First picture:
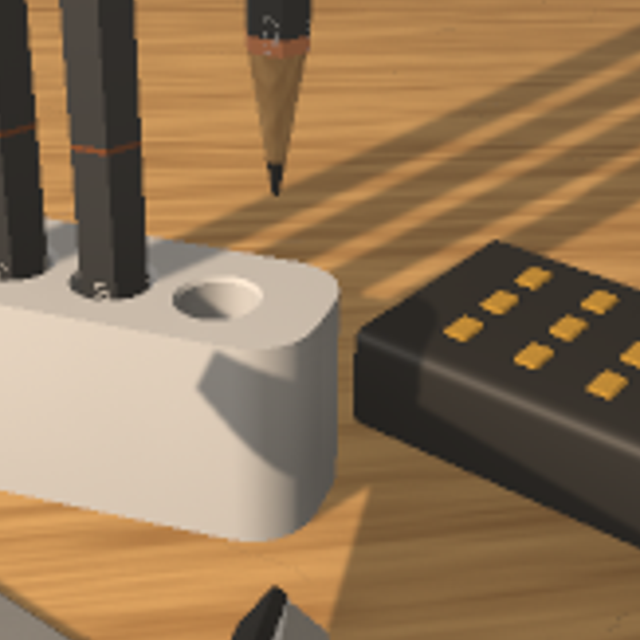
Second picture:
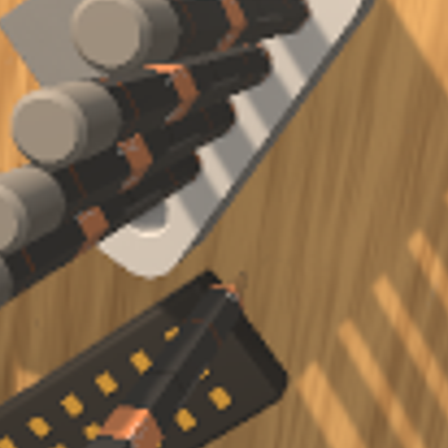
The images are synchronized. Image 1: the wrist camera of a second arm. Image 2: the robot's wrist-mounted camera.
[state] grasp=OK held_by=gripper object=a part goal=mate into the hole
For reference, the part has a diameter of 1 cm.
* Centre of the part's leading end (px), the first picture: [275, 195]
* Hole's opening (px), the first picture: [217, 297]
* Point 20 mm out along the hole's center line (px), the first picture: [213, 158]
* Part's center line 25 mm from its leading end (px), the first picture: [277, 34]
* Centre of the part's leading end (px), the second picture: [243, 274]
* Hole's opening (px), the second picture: [146, 213]
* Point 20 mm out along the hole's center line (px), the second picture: [118, 231]
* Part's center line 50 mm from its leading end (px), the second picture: [193, 346]
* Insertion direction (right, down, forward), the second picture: [0.10, -0.28, 0.95]
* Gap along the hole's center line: 2.1 mm
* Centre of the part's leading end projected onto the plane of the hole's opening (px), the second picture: [245, 272]
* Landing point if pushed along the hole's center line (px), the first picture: [275, 207]
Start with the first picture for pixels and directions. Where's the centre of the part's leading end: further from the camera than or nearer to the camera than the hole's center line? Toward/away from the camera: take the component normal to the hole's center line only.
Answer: Further
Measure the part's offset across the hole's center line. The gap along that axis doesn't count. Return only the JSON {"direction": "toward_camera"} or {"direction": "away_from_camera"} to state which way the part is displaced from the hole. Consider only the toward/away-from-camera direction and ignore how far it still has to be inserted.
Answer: {"direction": "away_from_camera"}
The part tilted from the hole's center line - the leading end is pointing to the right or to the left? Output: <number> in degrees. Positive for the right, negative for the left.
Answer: -1
